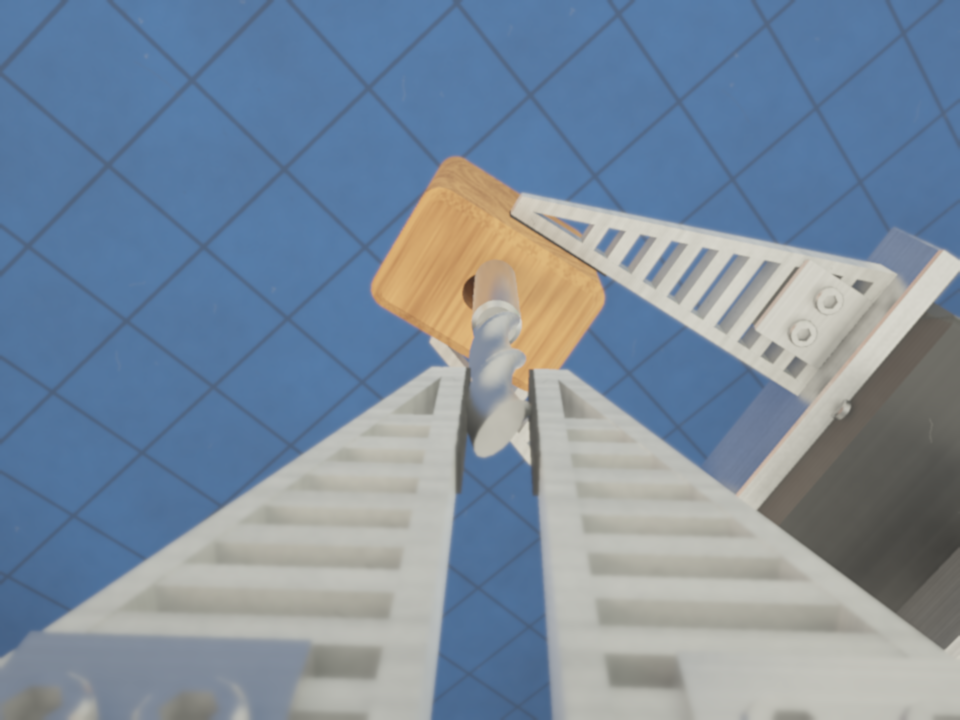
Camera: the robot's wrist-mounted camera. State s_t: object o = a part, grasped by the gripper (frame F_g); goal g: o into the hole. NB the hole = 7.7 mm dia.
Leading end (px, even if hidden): (495,278)
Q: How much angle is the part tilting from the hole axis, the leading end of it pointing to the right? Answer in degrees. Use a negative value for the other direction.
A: -1
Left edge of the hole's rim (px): (462,293)
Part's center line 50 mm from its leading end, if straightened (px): (489,374)
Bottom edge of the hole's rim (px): (482,312)
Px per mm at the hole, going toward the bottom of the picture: 5.2
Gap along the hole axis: 1.2 mm
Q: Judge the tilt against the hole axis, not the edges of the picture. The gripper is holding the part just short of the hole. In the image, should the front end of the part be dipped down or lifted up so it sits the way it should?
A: up
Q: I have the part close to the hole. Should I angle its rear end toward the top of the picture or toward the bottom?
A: Bottom
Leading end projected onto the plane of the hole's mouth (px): (495,277)
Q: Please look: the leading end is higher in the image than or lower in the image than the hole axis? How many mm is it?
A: Higher, 3.1 mm
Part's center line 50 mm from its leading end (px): (497,359)
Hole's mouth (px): (482,293)
